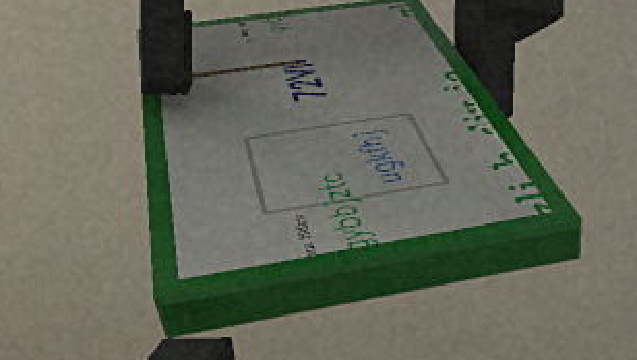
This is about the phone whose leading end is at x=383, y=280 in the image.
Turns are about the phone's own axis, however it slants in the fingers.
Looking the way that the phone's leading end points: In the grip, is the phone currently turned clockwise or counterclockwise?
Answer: clockwise

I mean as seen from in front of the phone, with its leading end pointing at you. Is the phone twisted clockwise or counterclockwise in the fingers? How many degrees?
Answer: 15 degrees counterclockwise

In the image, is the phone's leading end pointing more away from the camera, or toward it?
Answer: toward
